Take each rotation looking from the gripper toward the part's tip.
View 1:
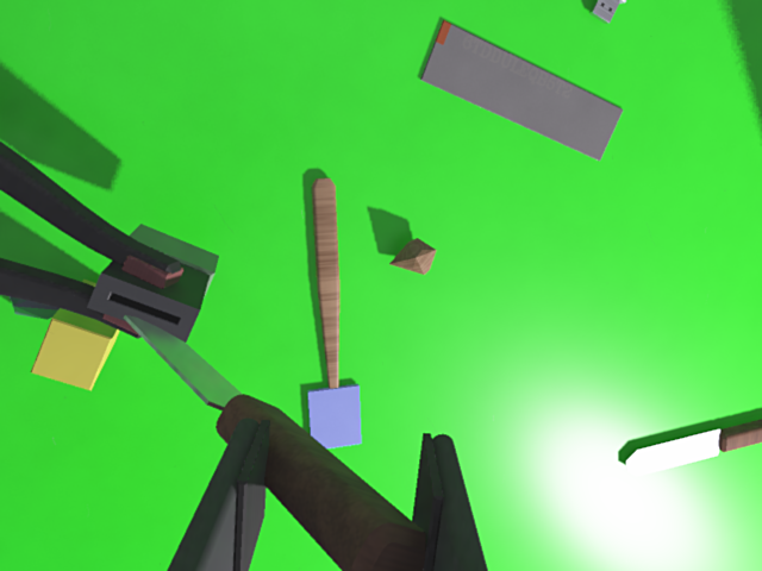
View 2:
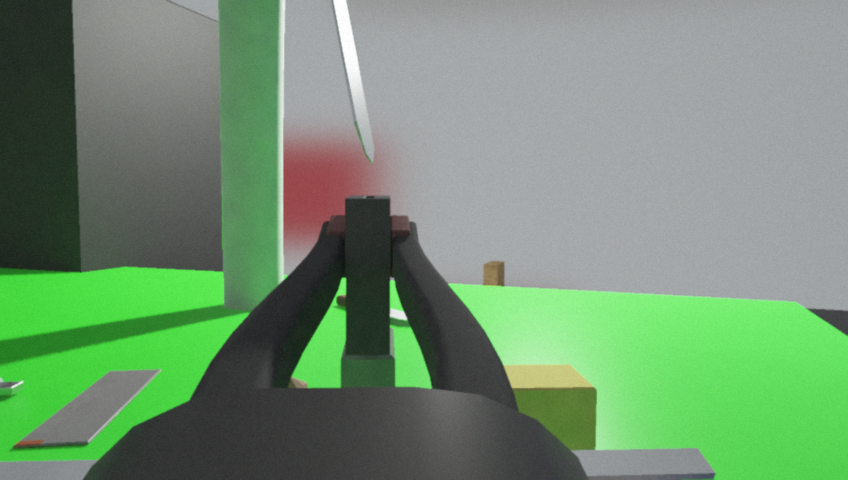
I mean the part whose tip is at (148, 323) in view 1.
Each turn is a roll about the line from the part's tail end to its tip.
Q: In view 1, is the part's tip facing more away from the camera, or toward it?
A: Away
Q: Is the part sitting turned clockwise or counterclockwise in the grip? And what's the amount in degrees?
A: Clockwise, 31.1°
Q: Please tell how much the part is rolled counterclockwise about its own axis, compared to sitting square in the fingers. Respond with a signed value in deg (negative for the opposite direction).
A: -31.1
